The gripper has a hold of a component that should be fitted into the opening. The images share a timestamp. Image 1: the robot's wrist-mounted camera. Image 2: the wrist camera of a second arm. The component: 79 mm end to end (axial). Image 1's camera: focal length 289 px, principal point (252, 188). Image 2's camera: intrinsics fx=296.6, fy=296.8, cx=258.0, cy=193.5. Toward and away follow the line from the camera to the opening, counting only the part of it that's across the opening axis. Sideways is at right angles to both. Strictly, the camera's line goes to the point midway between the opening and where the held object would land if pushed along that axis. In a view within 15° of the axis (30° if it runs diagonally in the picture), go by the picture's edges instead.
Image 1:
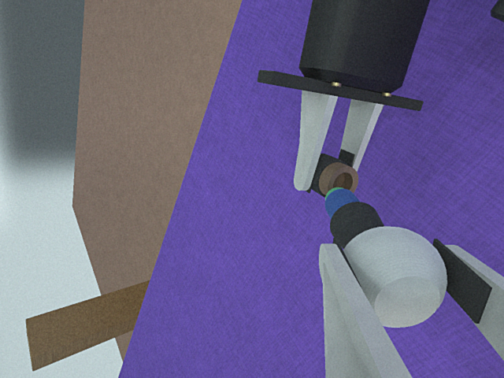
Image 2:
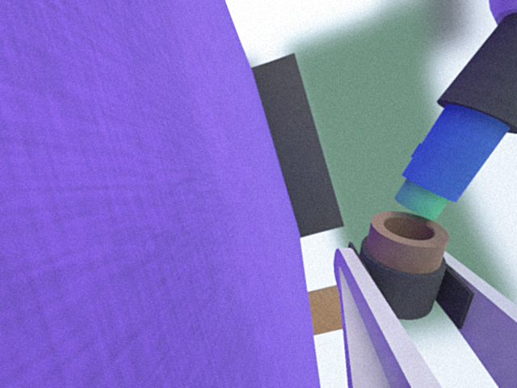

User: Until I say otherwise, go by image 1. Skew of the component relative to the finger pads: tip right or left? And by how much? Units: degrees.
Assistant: 0°
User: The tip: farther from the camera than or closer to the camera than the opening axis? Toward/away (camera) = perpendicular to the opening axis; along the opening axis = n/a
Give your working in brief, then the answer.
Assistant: Image 1: tip at (336, 197), opening at (343, 184)
Image 2: tip at (413, 208), opening at (408, 227)
Let g be the gap along the axis, d the offset away from image 1's camera, and s the offset downward in image 1
s ≈ 8.2 mm
In image 1 it looks 0.5 mm out along the axis: 0.7 g + 0.71 d - 0.02 s = 0.5
In image 2 it looks 0.2 mm across the axis (right is positive): -0.99 d - 0.16 s = 0.2
Solving: g = 2.5 mm, d = -1.5 mm
So: closer
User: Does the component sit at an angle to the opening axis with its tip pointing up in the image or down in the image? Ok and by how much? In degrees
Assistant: 11° up
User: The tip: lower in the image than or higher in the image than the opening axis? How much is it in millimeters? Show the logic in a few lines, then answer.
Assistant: Tip at (336, 197), opening at (343, 184)
Gap along the axis ≈ 2.6 mm
Pushed straight in, it lands at (334, 196)
Its miss has a component of 15.0 px down in the image
Scale that way ≈ 1.82 px/mm
Offset = 15.0 / 1.82 = 8.2 mm
So: 8.2 mm lower
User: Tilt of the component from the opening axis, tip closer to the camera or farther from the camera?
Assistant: farther
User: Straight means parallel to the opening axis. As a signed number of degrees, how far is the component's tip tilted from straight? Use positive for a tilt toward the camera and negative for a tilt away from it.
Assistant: -20°
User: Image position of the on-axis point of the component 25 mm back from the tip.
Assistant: (350, 218)
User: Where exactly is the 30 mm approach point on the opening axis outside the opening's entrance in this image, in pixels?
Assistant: (385, 205)
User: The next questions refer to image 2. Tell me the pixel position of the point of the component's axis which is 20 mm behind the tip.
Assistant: (453, 150)
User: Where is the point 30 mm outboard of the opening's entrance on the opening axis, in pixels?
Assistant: (435, 123)
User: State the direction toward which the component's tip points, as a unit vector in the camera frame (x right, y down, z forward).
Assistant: [-0.40, 0.86, 0.32]
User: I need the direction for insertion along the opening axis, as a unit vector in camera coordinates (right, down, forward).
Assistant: [-0.02, 0.91, 0.40]
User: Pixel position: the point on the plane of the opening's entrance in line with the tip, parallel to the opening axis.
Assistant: (411, 216)
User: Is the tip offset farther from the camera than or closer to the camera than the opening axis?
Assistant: farther
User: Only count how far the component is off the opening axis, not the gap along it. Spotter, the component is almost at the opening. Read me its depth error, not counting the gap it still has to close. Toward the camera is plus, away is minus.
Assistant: -8.4 mm
